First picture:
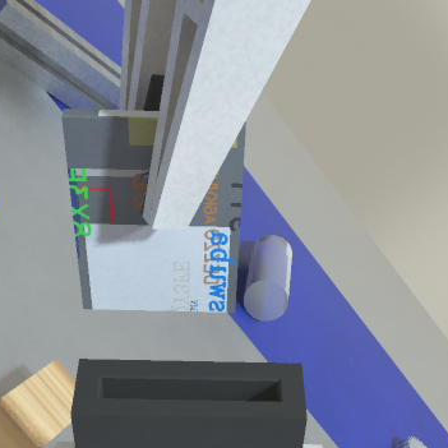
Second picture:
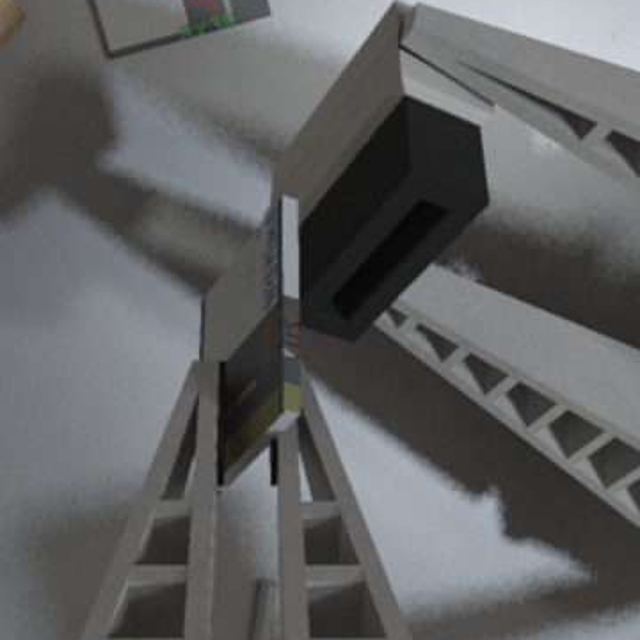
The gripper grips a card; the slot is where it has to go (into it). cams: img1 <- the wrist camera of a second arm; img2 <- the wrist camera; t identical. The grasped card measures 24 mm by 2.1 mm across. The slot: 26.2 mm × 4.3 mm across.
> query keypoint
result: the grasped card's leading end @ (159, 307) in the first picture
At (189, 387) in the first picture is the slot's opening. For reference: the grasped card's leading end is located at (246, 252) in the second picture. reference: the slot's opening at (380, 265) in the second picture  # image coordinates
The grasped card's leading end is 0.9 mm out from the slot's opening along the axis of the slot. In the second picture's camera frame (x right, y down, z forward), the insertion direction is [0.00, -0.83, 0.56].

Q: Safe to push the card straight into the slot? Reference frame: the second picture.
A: Not yet. Shift the card 17.7 mm right and 4.1 mm farther from the camera. Then guide it straight in.
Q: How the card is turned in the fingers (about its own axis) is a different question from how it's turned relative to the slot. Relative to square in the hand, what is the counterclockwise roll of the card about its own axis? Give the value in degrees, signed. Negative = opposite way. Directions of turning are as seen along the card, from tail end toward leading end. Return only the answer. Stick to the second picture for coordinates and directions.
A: -26.4
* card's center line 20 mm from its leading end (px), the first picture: (156, 195)
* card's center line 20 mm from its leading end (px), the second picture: (244, 377)
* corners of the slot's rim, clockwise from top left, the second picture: (420, 200), (448, 211), (344, 322), (318, 313)
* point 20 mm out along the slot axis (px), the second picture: (386, 388)
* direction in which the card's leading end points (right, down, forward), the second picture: [-0.01, -0.83, 0.56]
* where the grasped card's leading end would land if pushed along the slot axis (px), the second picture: (247, 247)
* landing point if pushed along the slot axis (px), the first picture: (159, 311)
